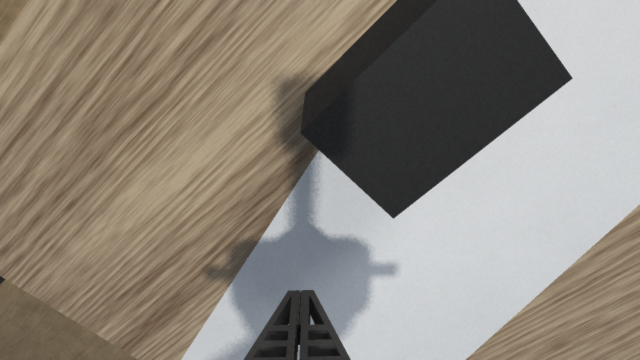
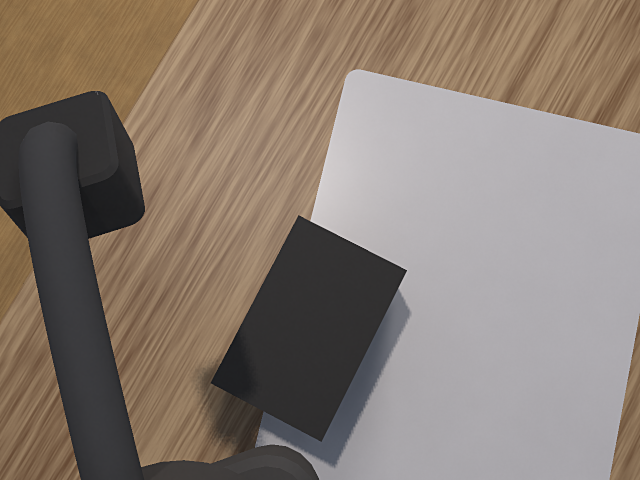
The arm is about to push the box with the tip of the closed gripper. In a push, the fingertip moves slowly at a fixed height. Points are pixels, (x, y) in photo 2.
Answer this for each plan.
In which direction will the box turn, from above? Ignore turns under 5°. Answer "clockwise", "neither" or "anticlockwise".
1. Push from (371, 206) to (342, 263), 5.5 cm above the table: neither
